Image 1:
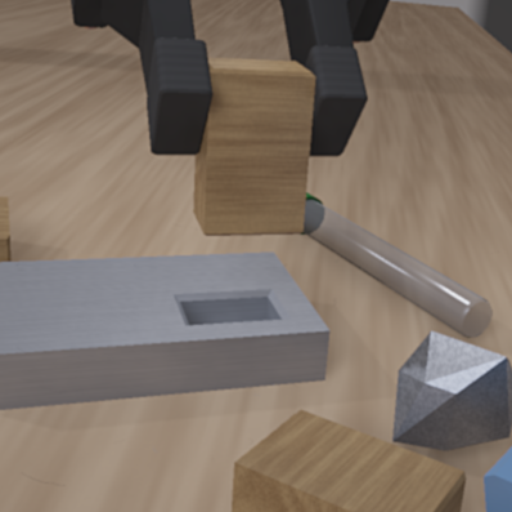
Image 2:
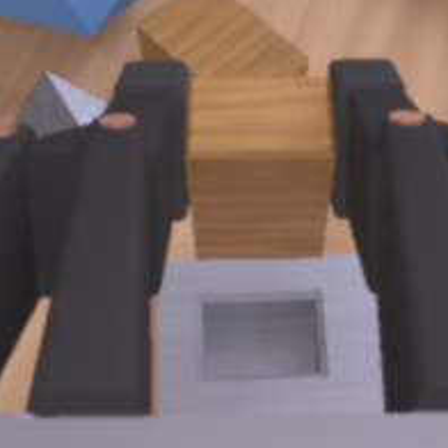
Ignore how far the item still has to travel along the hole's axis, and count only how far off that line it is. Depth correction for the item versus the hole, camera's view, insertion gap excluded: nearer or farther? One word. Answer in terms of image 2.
nearer
